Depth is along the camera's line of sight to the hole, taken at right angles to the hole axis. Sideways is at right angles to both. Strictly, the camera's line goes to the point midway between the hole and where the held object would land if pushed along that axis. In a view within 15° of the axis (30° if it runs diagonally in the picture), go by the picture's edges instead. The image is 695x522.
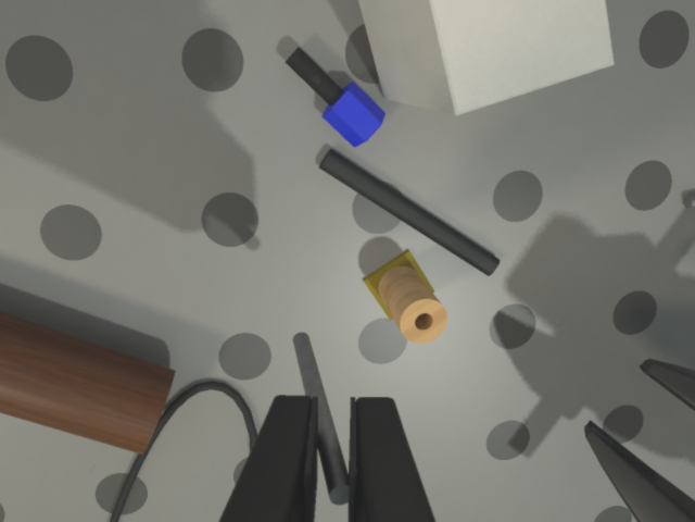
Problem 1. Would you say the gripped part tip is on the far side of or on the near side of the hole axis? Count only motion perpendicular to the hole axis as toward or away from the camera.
near side
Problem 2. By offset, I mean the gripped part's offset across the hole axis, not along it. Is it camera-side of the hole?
Yes.
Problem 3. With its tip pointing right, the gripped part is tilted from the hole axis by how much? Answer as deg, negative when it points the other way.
0
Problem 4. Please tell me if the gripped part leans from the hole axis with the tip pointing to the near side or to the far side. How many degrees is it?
0°
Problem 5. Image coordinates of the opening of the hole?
(423, 321)
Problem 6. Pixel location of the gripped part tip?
(301, 339)
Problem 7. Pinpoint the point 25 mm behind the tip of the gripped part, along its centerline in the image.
(312, 384)
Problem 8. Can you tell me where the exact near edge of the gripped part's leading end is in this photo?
(297, 333)
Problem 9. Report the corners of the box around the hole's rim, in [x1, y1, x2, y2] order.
[414, 313, 432, 330]
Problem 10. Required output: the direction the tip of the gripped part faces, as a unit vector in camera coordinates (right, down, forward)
[-0.20, -0.36, 0.91]
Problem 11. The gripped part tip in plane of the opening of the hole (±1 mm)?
no
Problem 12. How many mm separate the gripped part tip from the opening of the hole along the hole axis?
11 mm
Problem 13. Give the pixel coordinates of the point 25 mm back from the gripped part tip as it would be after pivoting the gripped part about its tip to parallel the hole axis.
(312, 384)
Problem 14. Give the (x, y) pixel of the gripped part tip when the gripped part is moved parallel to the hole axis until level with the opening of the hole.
(297, 323)
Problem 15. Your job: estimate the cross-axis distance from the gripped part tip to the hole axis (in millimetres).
43
